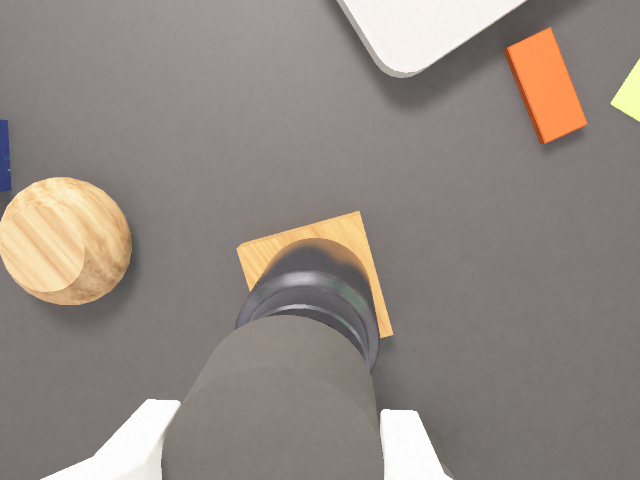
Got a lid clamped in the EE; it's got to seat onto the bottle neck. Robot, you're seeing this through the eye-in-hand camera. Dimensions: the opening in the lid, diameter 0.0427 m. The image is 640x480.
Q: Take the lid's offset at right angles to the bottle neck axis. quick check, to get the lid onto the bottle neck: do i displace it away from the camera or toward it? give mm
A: away from the camera, 1.3 mm
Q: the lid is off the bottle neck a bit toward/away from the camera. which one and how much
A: toward, 1.3 mm
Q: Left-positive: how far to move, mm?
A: -2.3 mm
